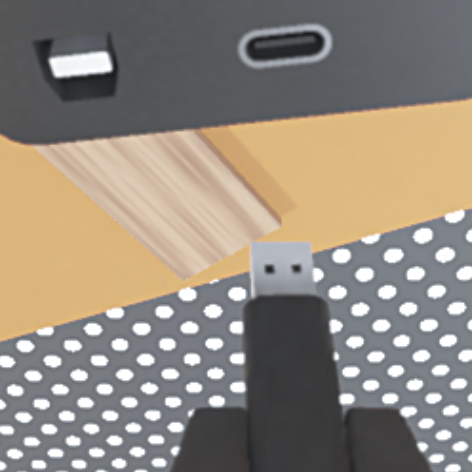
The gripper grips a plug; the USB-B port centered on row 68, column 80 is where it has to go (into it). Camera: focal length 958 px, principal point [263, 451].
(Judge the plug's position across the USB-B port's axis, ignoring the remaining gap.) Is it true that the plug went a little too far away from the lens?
Yes

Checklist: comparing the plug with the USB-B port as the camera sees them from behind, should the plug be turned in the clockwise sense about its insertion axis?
No

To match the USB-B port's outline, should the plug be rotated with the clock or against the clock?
against

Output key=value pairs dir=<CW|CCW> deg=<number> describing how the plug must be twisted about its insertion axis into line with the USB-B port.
dir=CCW deg=7.9

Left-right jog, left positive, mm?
25.0 mm

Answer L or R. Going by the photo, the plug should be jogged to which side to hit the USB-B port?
L

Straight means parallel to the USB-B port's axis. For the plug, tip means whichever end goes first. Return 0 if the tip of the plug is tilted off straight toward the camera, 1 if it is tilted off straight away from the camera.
1
